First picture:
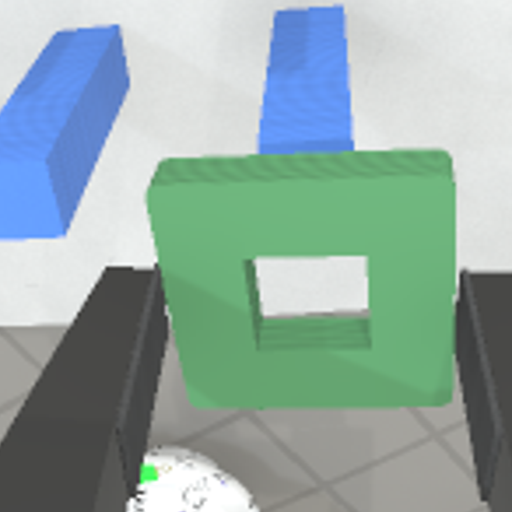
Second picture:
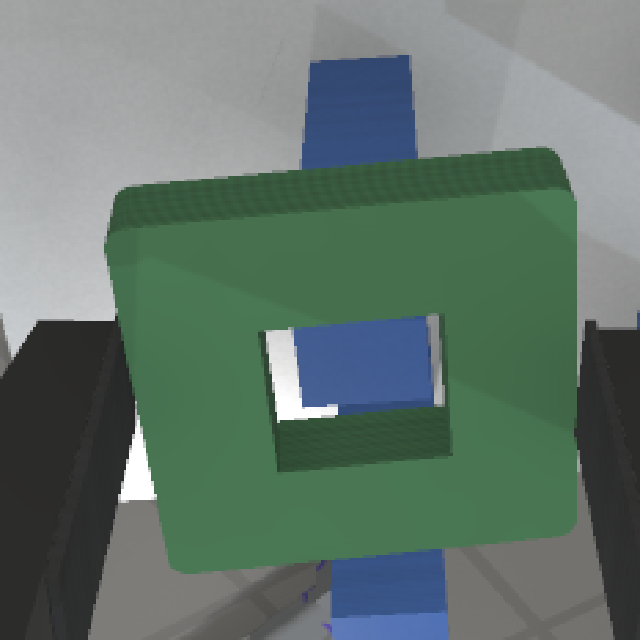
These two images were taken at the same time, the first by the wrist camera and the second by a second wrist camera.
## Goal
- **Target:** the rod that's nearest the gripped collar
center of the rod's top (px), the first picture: x=308, y=182
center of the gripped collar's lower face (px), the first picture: x=312, y=273
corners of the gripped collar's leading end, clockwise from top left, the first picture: x=155, y=157, x=451, y=146, x=450, y=372, x=198, y=376
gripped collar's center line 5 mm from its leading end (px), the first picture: x=310, y=296
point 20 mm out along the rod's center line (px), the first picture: x=307, y=268
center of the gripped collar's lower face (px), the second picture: x=354, y=346
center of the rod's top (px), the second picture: x=361, y=351
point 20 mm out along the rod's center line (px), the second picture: x=360, y=495
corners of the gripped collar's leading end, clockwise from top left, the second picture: x=109, y=185, x=561, y=143, x=562, y=482, x=176, y=521
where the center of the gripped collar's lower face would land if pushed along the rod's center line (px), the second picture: x=355, y=282
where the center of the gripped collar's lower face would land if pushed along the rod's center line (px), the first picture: x=313, y=232

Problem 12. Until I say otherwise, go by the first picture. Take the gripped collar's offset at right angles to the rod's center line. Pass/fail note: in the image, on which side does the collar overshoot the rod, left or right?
Right

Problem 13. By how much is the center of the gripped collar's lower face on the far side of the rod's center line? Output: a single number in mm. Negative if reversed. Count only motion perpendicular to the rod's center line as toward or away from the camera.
+8.1

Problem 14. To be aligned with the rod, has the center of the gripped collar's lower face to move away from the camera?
no

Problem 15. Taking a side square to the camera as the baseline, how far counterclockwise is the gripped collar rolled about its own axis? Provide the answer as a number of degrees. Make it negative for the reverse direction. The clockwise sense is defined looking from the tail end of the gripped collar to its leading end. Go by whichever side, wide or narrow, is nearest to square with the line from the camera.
+10

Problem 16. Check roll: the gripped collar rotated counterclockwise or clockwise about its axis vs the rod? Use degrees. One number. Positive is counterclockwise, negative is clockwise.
0

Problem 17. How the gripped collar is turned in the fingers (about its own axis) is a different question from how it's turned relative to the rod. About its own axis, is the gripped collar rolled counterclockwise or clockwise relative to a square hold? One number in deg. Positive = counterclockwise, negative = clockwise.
+5

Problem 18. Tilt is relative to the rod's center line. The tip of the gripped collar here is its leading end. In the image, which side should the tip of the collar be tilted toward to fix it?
Left

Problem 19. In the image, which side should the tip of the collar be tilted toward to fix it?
Left

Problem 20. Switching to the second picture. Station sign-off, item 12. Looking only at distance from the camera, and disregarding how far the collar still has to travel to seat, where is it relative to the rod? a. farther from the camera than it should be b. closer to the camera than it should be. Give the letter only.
b

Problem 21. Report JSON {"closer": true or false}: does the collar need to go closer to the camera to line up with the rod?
{"closer": false}
